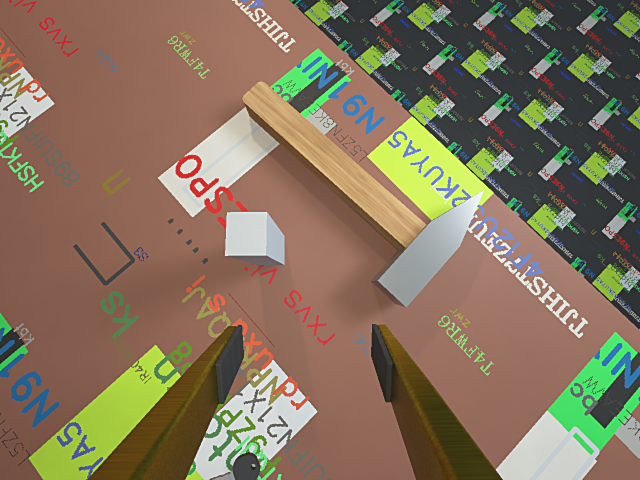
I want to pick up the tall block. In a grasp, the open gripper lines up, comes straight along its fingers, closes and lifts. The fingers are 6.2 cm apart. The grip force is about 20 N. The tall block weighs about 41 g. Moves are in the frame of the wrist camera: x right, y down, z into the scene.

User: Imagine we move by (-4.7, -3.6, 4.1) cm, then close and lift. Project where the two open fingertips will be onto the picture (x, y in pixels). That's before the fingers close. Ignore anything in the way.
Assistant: (187, 260) and (285, 259)

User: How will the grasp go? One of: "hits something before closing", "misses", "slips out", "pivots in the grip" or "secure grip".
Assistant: secure grip
